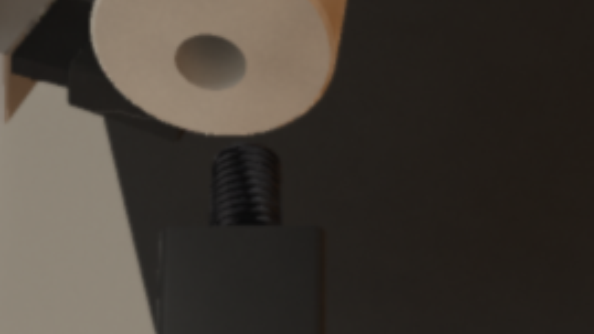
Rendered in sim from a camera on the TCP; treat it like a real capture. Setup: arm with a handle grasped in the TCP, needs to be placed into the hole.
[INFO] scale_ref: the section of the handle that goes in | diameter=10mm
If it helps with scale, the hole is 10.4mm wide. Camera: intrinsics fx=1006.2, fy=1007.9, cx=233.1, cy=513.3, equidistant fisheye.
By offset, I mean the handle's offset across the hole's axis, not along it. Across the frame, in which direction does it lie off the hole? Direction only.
right
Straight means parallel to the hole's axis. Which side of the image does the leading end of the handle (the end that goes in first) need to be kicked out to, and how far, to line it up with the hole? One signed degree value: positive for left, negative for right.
-8°
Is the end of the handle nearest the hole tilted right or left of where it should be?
left
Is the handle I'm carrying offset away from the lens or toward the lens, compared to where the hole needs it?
It's offset away from the lens.
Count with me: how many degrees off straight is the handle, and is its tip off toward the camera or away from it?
2 degrees, away from the camera.
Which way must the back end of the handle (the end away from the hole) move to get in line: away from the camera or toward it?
Away from the camera
